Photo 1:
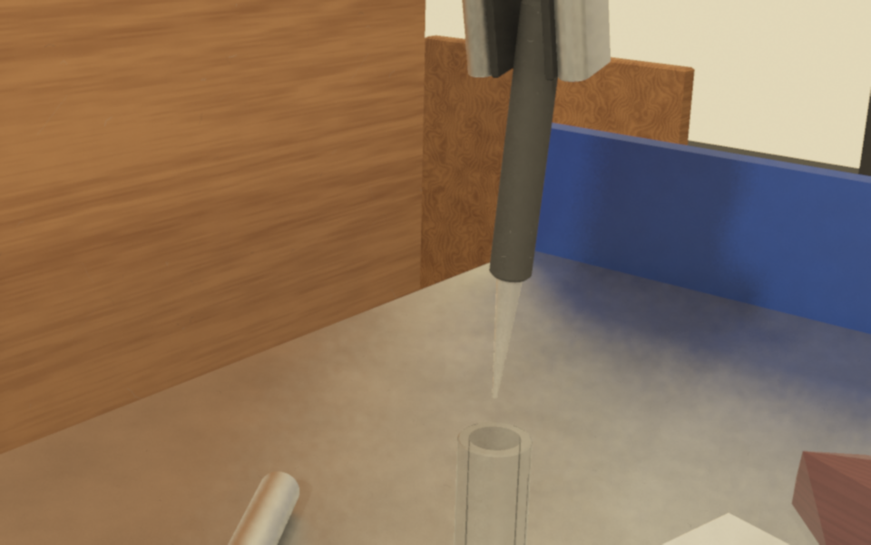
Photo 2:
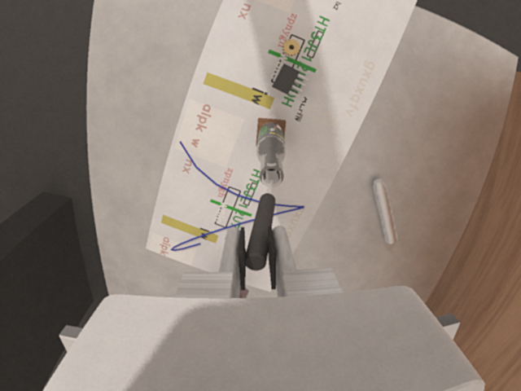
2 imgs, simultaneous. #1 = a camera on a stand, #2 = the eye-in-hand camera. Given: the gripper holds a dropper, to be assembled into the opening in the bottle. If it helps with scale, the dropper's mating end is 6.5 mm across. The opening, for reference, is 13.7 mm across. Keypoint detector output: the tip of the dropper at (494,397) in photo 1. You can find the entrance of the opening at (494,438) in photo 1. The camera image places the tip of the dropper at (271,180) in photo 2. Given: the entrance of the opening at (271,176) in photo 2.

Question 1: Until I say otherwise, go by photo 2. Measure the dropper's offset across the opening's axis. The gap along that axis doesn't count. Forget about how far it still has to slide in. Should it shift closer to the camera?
No
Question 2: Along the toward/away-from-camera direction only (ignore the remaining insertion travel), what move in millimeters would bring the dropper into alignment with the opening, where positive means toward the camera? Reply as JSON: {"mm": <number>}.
{"mm": -1.4}
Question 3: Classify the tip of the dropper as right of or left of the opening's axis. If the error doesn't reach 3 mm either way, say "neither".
neither
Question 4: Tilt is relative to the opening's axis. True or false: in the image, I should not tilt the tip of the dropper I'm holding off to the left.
False
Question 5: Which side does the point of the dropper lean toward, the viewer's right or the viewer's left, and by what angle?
The viewer's right, 5°
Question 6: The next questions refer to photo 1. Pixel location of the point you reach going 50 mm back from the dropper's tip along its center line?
(518,212)
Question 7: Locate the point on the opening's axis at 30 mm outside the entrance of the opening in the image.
(499,331)
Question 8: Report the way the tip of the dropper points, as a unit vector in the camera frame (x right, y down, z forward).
[-0.09, 0.93, 0.35]
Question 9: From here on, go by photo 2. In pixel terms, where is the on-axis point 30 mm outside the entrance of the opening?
(271,192)
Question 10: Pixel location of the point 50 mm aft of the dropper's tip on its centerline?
(265,211)
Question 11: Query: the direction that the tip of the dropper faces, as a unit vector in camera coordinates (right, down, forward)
[0.11, -0.41, 0.90]
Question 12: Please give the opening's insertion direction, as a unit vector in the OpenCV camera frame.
[0.03, -0.42, 0.91]
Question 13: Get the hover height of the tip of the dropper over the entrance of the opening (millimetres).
12.3 mm
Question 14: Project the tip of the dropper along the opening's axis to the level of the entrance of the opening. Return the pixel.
(271,174)
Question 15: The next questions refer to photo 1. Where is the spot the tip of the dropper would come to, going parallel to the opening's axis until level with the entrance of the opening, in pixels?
(492,440)
